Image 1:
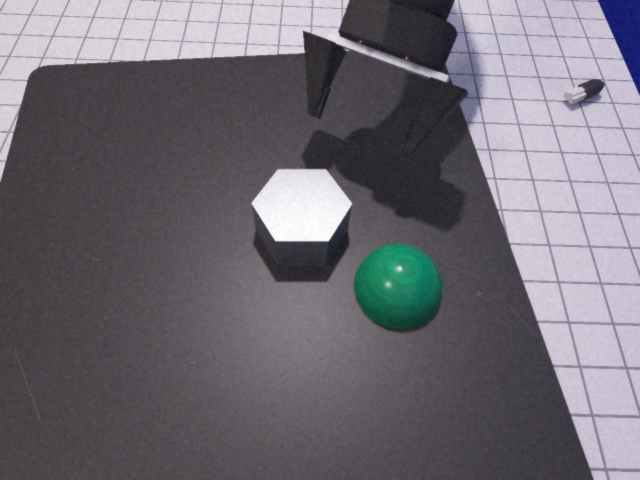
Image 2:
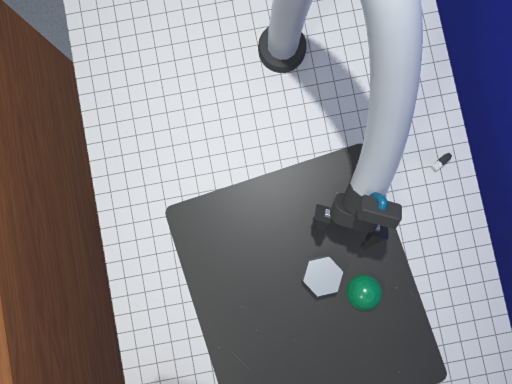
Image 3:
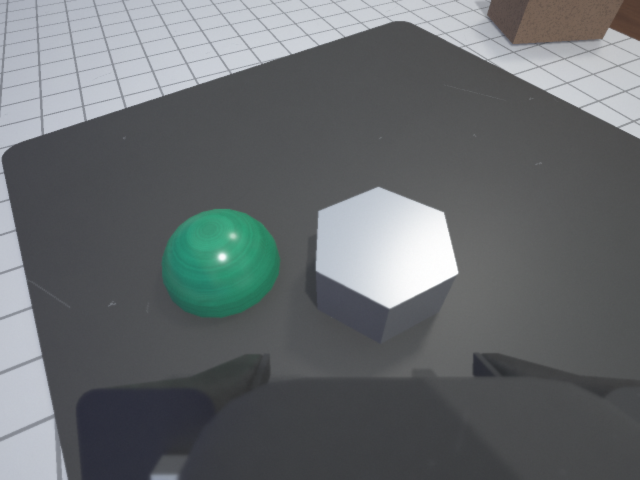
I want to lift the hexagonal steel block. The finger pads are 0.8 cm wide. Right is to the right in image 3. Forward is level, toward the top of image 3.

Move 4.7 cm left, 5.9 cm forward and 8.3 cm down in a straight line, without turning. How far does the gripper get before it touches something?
About 5.2 cm
